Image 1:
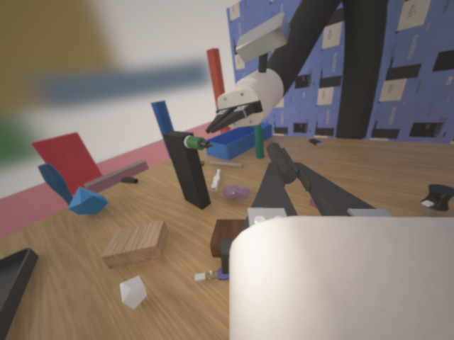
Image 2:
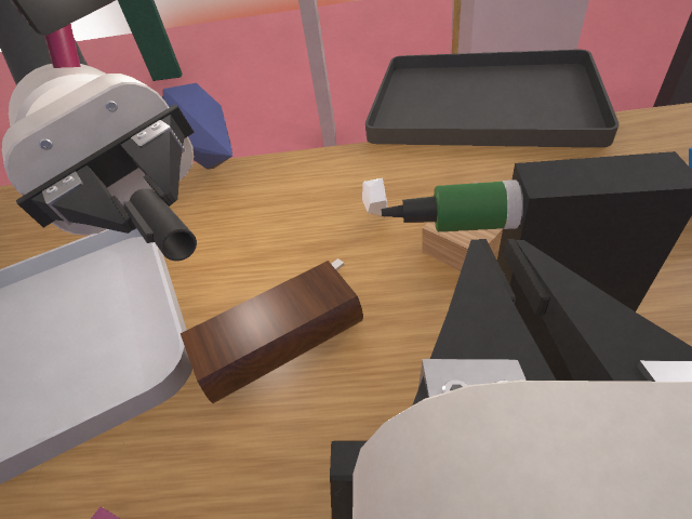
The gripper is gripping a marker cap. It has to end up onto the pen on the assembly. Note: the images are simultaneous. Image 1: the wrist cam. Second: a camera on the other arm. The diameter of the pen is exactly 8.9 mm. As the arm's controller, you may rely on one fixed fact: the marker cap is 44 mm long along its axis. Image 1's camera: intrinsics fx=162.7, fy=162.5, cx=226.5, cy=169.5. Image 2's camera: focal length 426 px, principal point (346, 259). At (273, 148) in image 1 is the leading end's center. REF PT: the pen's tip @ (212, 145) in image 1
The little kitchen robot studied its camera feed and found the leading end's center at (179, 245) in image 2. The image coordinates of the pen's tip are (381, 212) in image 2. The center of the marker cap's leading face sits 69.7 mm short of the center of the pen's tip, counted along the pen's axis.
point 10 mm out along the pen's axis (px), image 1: (218, 146)
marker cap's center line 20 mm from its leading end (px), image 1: (278, 159)
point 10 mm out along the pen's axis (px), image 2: (352, 214)
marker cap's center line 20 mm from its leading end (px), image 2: (162, 224)
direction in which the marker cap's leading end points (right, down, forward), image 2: [0.59, 0.43, -0.68]
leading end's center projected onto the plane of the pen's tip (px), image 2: (381, 234)
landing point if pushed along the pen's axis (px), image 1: (219, 141)
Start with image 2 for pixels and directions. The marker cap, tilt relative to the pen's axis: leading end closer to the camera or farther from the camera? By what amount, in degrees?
45 degrees closer
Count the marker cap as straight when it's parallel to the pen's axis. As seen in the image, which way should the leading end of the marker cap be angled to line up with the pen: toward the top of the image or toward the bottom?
top
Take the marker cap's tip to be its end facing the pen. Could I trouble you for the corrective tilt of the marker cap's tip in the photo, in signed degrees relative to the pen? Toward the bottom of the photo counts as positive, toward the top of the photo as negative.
-24°
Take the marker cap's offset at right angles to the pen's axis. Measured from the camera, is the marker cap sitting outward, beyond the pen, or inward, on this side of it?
Inward
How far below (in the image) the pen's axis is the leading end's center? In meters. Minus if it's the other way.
0.0073
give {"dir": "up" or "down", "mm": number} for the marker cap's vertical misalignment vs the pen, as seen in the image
{"dir": "down", "mm": 7.3}
